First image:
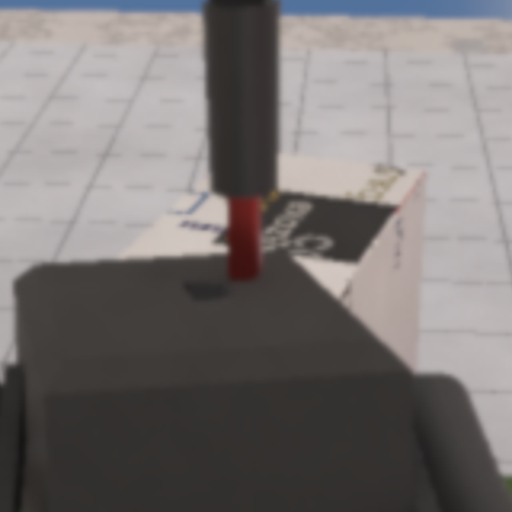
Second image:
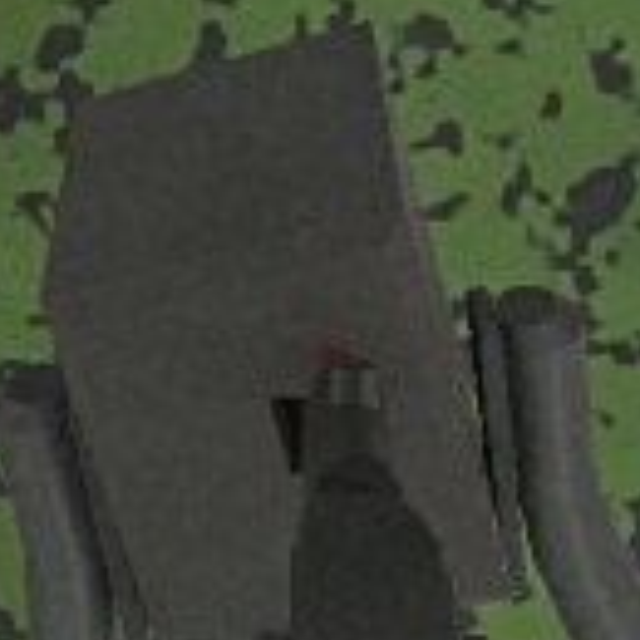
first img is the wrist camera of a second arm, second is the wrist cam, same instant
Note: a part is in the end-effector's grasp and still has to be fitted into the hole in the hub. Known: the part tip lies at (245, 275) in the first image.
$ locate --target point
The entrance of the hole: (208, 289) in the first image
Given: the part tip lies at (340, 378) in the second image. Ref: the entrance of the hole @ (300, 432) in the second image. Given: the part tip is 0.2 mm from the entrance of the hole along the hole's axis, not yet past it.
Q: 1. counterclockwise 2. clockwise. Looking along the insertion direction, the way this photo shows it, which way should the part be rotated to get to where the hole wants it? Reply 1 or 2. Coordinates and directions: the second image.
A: 1
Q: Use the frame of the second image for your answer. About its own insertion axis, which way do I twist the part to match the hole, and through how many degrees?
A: Counterclockwise, through 17 degrees.
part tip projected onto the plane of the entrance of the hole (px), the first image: (245, 276)
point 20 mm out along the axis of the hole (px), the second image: (307, 556)
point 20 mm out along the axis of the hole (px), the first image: (204, 75)
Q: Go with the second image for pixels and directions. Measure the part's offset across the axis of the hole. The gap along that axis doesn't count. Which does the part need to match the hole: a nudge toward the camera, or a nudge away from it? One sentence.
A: It needs a nudge away from the camera.
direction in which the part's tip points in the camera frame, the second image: [0.02, -0.40, 0.92]
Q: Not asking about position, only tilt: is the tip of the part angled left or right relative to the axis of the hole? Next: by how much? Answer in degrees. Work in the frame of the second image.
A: 0°
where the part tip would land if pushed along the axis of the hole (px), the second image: (340, 377)
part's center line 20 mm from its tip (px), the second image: (351, 498)
